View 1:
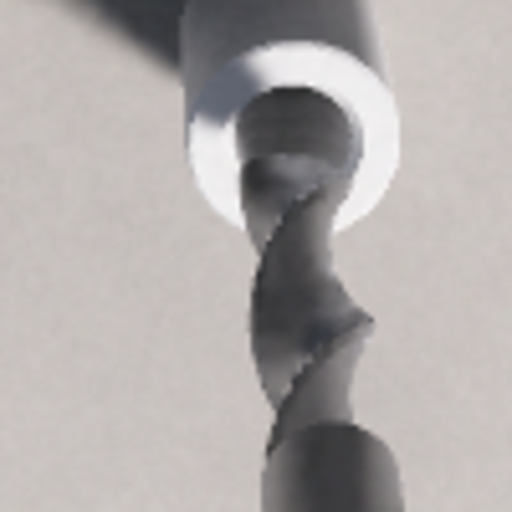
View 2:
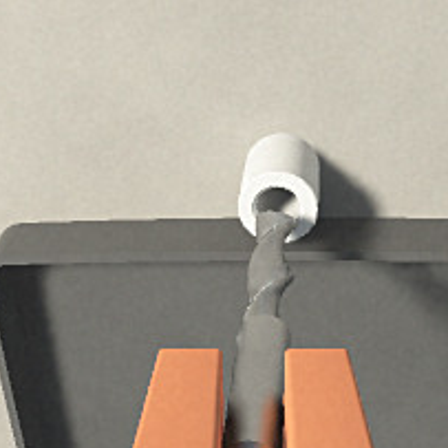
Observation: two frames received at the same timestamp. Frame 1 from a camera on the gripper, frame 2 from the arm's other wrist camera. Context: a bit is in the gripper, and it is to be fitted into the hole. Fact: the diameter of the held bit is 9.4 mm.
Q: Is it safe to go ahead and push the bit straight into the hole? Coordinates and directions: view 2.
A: Yes. It's lined up and straight, so slide it straight in.
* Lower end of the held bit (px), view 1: (296, 179)
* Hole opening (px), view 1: (293, 145)
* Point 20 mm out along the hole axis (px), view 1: (306, 257)
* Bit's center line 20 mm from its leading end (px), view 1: (309, 296)
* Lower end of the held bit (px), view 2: (277, 220)
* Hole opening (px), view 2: (277, 208)
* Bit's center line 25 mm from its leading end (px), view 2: (270, 277)
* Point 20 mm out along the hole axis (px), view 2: (273, 251)
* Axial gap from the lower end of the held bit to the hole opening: 0.0061 m
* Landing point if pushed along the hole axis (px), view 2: (278, 208)
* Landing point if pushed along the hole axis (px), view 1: (292, 146)
